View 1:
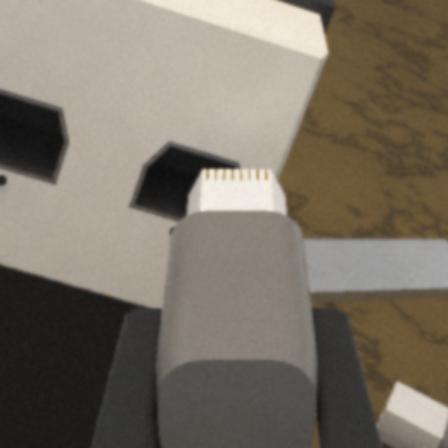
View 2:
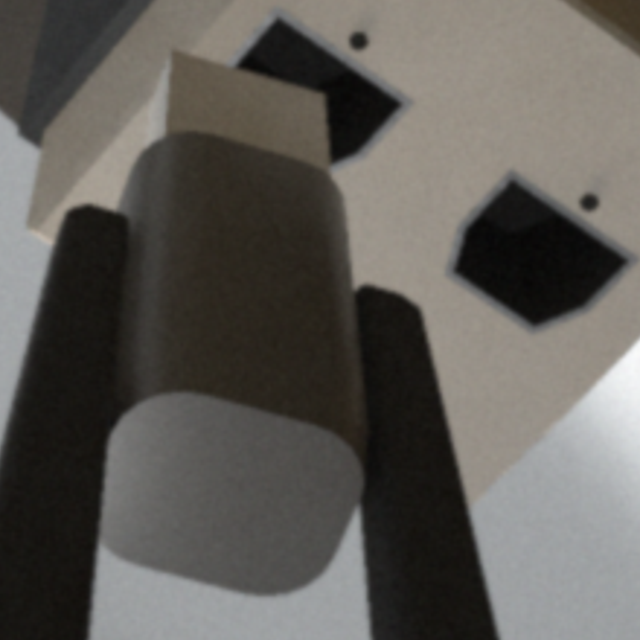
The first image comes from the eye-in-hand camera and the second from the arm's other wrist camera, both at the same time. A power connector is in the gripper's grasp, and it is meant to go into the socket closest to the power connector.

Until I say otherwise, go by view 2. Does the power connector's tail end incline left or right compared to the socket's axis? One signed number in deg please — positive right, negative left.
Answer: 0

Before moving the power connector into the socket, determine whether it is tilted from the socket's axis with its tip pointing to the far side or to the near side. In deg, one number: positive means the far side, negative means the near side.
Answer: 0

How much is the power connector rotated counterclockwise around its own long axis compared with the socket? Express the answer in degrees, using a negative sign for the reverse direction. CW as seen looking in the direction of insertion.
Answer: 19

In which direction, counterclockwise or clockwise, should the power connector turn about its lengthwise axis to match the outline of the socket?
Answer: clockwise
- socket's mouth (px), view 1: [191, 187]
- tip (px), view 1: [236, 201]
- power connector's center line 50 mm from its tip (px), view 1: [236, 405]
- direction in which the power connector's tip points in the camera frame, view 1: [0.00, -0.33, 0.94]
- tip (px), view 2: [228, 121]
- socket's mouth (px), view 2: [303, 103]
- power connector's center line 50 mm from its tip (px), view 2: [224, 478]
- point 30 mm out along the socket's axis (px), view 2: [314, 278]
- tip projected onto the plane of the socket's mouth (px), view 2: [228, 88]
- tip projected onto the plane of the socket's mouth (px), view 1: [236, 182]
